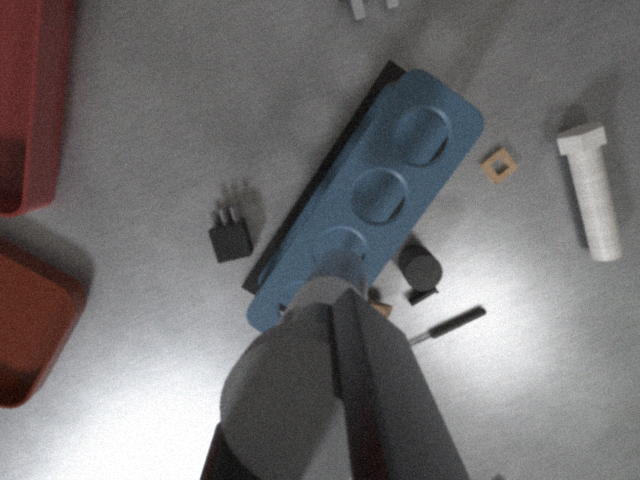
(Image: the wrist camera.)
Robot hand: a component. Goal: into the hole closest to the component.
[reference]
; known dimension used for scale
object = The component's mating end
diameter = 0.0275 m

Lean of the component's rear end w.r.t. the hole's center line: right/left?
left

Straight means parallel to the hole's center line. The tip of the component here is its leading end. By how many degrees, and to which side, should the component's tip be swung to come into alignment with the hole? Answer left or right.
6 degrees, left
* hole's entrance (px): (340, 253)
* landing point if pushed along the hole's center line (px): (336, 252)
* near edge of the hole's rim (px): (335, 229)
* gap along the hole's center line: 39.9 mm
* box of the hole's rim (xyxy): [314, 229, 365, 277]

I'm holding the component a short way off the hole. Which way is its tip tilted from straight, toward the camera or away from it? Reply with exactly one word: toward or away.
away

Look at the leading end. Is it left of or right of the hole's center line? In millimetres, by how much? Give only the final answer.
2.1 mm left
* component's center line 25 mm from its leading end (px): (337, 286)
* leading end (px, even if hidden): (340, 274)
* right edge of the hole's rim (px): (365, 248)

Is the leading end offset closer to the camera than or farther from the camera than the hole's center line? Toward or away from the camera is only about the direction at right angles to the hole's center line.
closer
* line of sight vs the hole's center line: 17°
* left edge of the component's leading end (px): (317, 278)
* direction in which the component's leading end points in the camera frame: [0.11, -0.13, 0.98]
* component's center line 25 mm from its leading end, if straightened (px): (343, 292)
